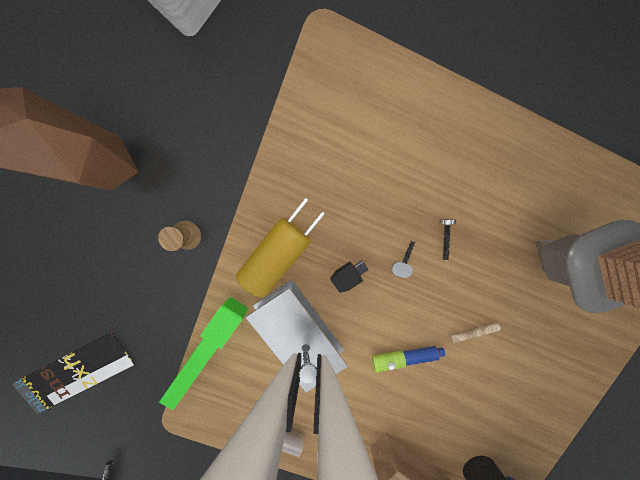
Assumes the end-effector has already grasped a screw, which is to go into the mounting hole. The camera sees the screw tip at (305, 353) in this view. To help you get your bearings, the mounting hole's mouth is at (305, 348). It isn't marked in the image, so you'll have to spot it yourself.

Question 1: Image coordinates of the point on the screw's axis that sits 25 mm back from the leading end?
(308, 372)

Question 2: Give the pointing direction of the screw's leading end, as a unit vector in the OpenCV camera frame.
[-0.11, 0.07, 0.99]

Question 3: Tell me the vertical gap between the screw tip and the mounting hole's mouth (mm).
2.8 mm

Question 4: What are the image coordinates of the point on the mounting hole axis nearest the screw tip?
(305, 351)

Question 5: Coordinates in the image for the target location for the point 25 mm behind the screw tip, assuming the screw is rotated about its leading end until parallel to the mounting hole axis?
(303, 383)

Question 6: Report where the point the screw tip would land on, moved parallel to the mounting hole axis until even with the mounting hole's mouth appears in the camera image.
(305, 351)

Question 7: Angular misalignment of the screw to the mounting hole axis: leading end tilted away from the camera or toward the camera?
away

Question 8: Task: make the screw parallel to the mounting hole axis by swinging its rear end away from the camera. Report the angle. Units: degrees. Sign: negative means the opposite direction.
14
